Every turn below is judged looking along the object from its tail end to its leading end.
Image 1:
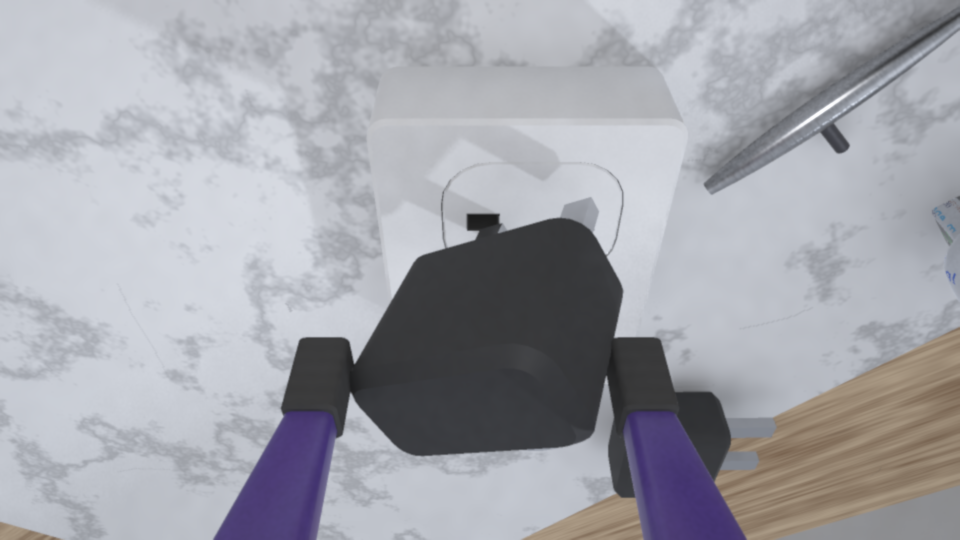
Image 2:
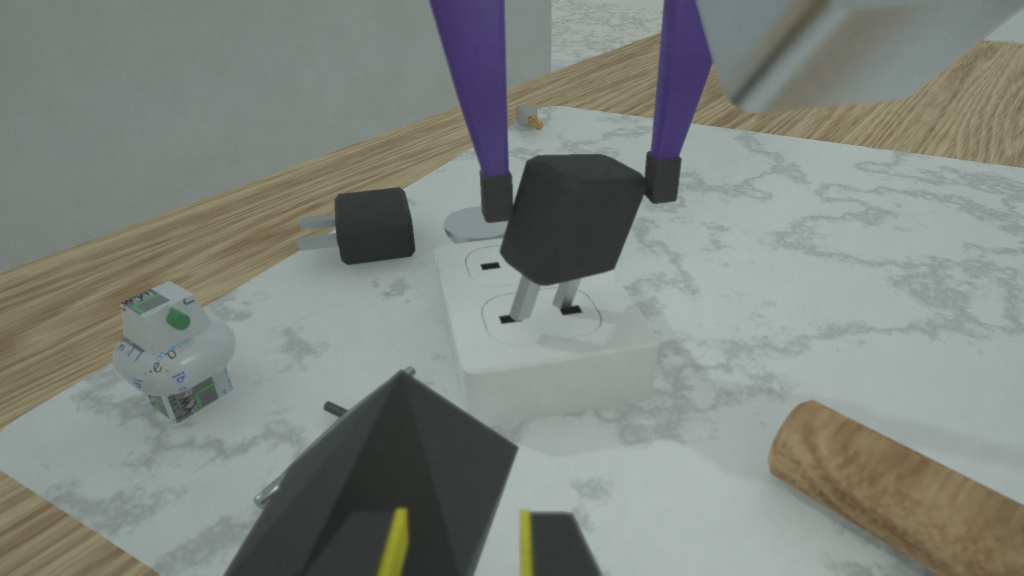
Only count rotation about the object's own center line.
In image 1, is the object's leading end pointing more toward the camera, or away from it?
away
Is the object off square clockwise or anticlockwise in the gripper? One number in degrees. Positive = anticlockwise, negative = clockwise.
31
